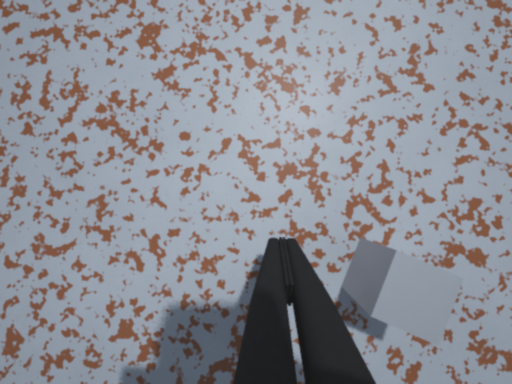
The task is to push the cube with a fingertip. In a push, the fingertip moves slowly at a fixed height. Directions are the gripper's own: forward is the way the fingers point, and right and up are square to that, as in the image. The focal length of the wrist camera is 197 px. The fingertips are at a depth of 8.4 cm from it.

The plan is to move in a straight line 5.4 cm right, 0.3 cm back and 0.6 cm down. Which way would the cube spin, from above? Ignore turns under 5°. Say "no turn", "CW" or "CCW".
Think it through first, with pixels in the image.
The push goes from (281, 246) to (410, 264).
In the image, it goes mostly right.
The center of mass is at (393, 282). Projected to the push's height, it's at (401, 287).
The push's line passes above the center of mass.
Pushing right, above the center of mass, turns it clockwise.
Answer: CW
